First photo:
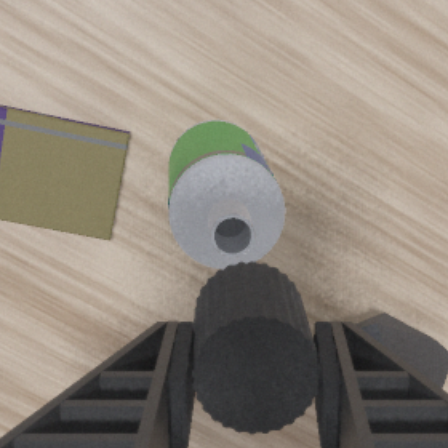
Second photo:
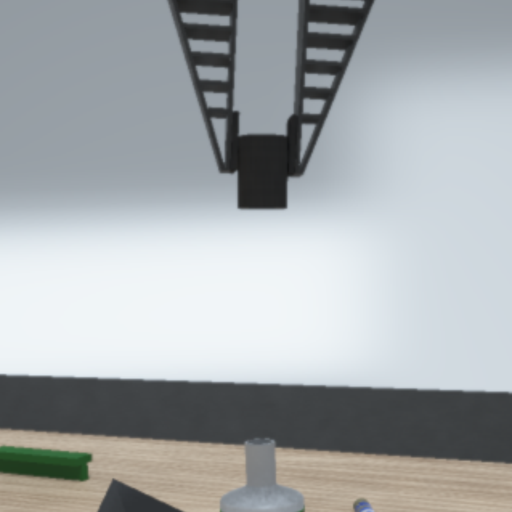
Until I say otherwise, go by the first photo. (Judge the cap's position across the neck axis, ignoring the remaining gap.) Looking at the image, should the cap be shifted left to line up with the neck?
No
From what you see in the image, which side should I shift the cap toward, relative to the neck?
The right
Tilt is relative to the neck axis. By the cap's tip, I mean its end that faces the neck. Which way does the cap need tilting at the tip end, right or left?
Left
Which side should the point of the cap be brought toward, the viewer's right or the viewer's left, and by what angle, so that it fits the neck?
The viewer's left, 2.3°
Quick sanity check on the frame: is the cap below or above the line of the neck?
Above
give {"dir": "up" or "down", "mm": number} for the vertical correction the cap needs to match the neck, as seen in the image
{"dir": "down", "mm": 11.3}
